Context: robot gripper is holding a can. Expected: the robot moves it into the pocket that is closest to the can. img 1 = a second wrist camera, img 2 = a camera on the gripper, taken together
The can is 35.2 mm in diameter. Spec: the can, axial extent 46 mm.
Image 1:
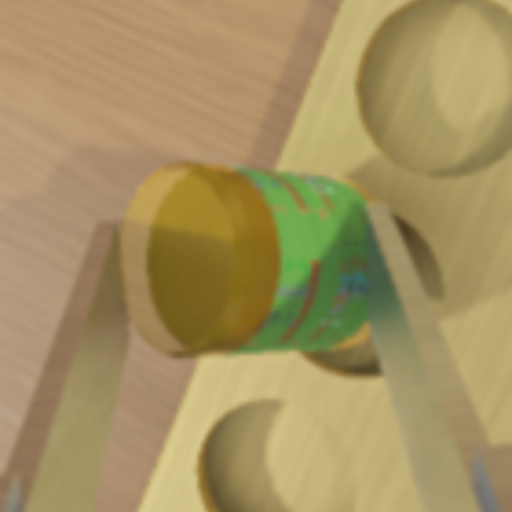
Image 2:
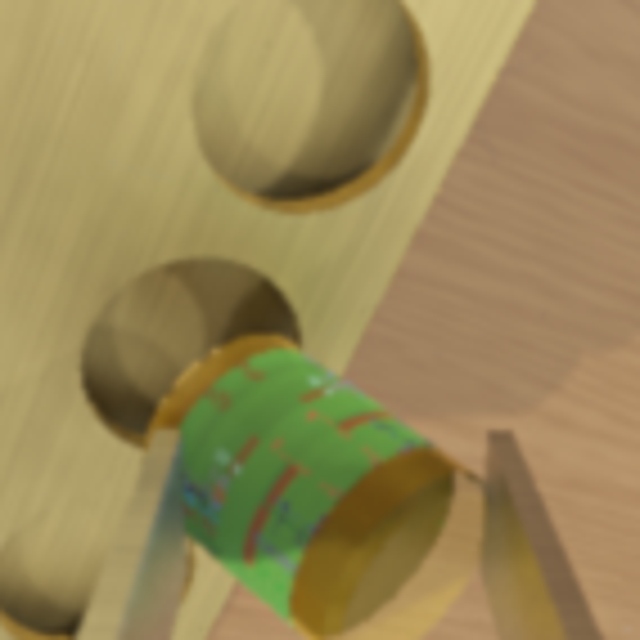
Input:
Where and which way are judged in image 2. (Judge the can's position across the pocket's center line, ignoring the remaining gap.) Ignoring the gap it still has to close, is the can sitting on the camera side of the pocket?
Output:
No

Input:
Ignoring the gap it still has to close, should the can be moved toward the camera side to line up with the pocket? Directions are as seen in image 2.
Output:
Yes

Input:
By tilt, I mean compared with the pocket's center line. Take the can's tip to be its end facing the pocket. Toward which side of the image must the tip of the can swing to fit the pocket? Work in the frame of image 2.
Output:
Right

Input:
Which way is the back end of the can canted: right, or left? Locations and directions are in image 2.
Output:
It's canted right.

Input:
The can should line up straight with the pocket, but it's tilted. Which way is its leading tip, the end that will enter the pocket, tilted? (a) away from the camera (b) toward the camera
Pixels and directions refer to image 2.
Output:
b
